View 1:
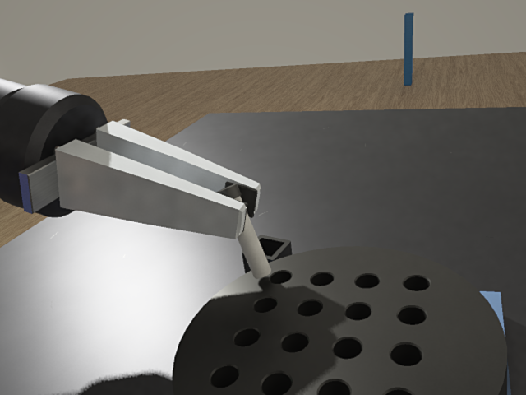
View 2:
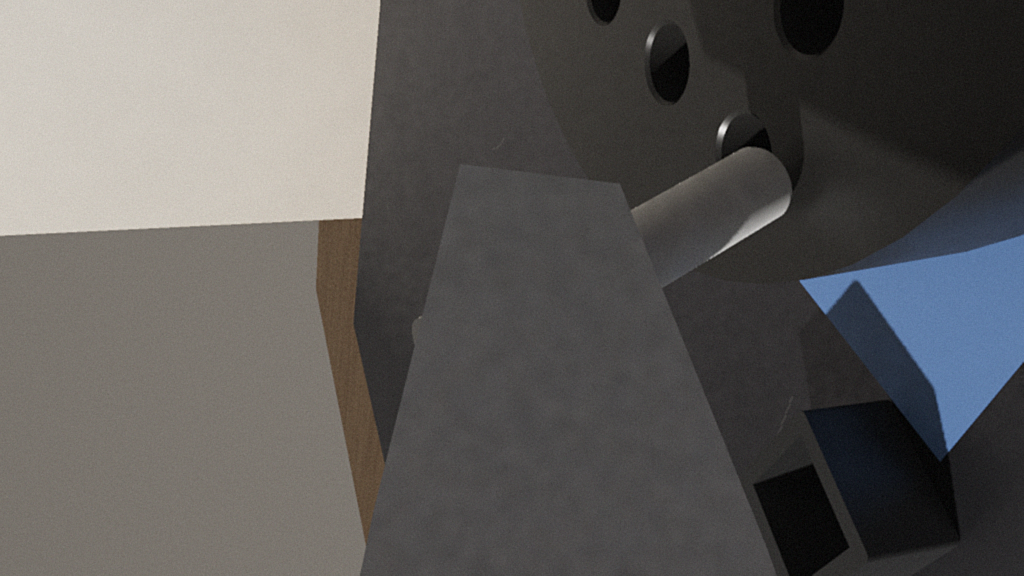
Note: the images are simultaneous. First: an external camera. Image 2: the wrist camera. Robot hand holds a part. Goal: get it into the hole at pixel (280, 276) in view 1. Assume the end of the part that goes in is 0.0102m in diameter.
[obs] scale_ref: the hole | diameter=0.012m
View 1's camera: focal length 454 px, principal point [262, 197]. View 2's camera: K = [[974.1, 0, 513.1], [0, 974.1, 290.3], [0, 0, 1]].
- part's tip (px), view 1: [263, 274]
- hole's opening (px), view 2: [742, 156]
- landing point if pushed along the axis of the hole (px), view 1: [264, 279]

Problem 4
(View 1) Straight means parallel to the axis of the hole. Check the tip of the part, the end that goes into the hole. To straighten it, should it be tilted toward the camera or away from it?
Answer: Away from it

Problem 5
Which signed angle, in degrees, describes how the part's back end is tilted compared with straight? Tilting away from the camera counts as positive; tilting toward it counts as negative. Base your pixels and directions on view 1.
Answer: +17°
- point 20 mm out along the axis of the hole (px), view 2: [618, 170]
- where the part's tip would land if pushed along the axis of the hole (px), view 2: [783, 177]
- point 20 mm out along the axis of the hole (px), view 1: [273, 245]
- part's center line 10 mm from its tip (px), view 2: [710, 211]
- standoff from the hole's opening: 3.0 mm

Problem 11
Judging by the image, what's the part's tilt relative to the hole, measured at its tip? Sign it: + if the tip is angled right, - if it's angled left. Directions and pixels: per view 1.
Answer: 9°

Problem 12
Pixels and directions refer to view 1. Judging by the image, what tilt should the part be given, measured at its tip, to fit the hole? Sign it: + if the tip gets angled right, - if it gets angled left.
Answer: -9°

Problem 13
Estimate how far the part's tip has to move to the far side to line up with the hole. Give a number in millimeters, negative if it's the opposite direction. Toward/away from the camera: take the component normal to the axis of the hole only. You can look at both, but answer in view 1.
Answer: -1.4
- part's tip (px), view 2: [764, 180]
